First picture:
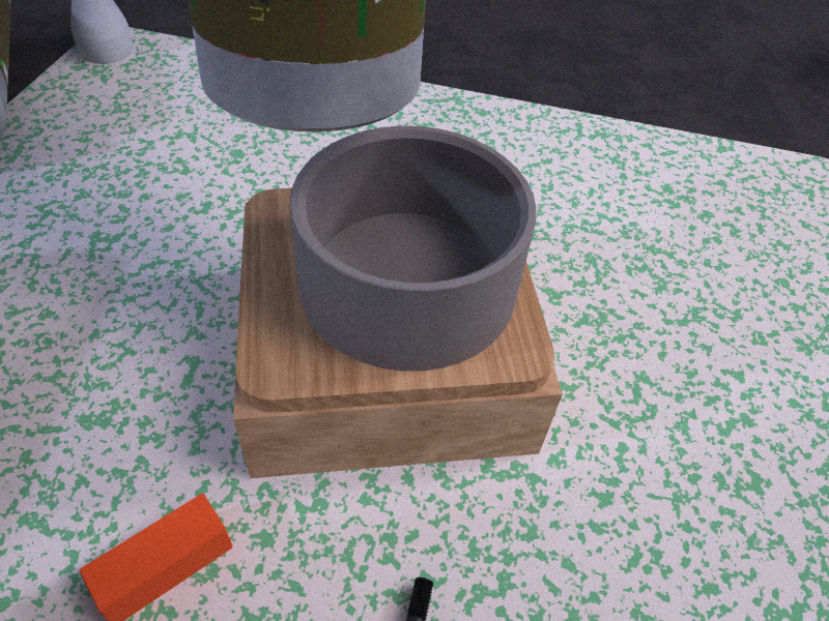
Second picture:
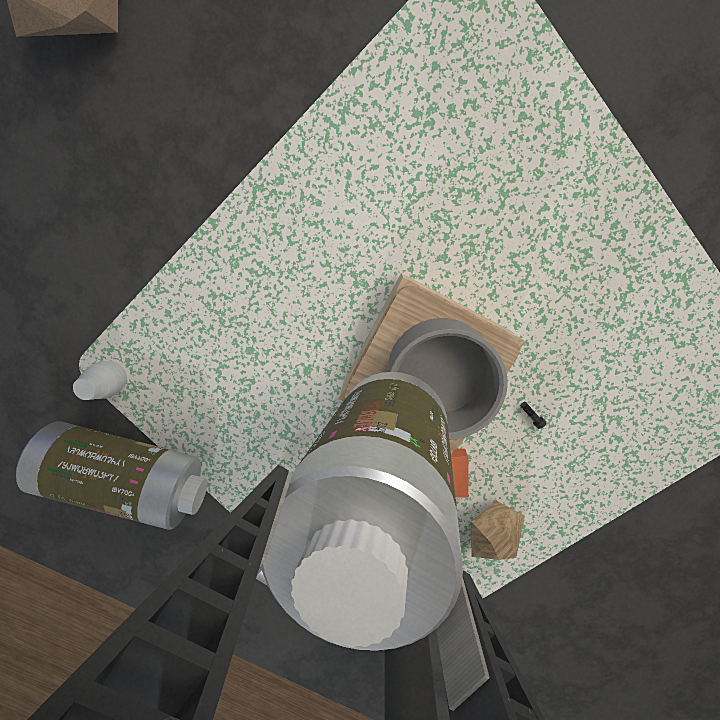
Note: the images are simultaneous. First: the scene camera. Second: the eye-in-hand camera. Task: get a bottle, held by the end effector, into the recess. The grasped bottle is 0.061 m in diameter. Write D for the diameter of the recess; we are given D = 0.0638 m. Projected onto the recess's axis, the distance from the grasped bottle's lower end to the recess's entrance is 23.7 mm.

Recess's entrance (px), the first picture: [414, 198]
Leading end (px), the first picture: [312, 84]
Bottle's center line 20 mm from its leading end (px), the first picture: [309, 11]
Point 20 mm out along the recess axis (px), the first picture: [417, 141]
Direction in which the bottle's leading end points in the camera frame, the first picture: [-0.06, 0.74, 0.67]
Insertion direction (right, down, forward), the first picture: [-0.05, 0.64, 0.77]
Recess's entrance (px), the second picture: [447, 387]
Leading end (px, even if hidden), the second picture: [393, 422]
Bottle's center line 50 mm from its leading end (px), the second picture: [383, 459]
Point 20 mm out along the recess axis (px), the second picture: [452, 399]
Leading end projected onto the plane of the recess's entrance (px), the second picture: [392, 406]
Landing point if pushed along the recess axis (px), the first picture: [317, 151]

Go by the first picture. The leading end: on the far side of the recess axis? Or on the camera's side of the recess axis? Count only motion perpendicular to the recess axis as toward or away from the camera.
Far side

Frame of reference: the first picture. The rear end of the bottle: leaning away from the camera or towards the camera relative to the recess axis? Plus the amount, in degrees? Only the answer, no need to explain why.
Away, 8 deg

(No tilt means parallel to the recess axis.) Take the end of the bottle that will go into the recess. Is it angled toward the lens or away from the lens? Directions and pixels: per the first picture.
Toward the lens
